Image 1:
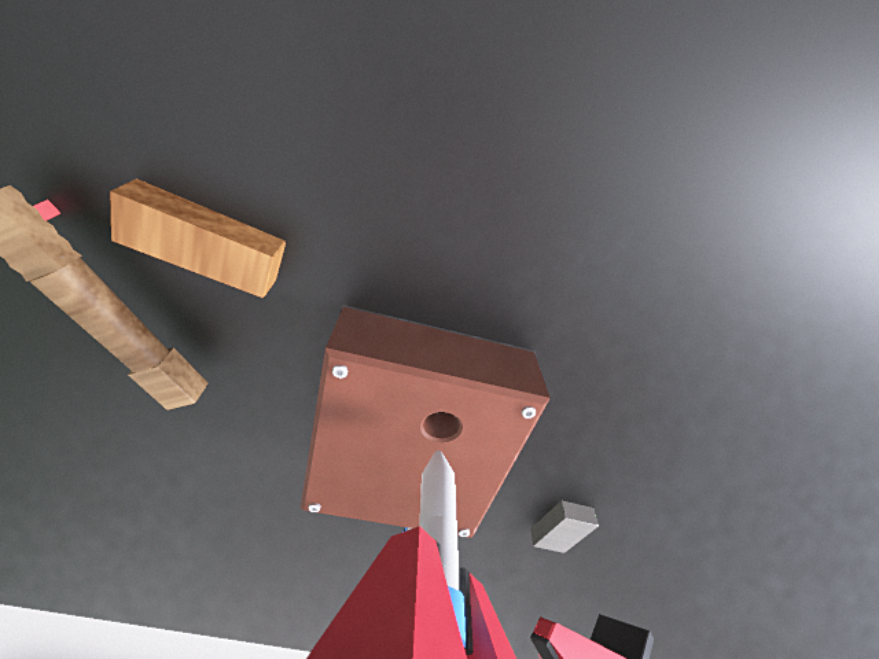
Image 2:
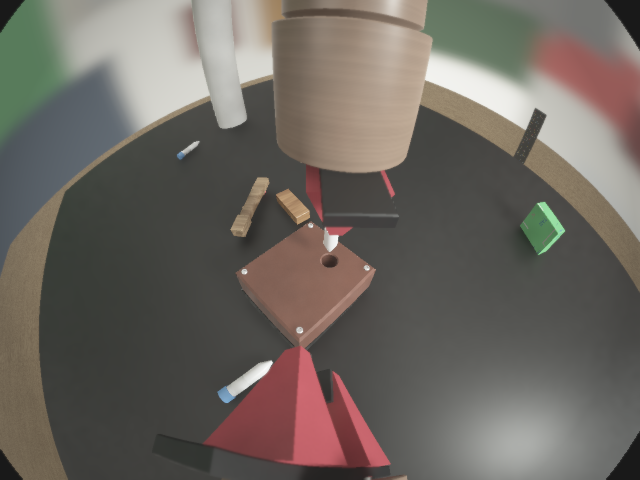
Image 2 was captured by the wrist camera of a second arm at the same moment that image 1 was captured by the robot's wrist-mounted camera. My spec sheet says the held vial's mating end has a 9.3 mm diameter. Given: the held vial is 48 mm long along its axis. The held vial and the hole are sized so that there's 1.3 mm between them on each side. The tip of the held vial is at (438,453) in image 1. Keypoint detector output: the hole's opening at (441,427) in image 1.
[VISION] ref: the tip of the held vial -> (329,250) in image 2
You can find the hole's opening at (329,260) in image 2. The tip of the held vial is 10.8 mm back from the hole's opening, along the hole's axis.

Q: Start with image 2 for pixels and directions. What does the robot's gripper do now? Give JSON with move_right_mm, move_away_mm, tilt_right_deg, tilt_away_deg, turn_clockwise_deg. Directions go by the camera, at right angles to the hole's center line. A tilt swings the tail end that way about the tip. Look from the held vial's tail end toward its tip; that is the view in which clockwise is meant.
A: {"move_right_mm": 0.8, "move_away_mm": -0.7, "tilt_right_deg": 0, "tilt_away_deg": 0, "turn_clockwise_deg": 0}
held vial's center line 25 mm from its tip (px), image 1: (437,533)
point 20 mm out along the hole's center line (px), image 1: (441,479)
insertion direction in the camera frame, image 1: [0.00, -0.52, 0.85]
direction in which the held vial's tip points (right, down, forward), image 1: [0.00, -0.53, 0.85]
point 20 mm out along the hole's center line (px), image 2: (331,243)
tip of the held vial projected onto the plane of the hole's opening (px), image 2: (328,259)
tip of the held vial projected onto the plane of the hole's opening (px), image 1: (438,426)
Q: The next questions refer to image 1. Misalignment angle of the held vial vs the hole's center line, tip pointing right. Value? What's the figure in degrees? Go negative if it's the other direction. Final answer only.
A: 0
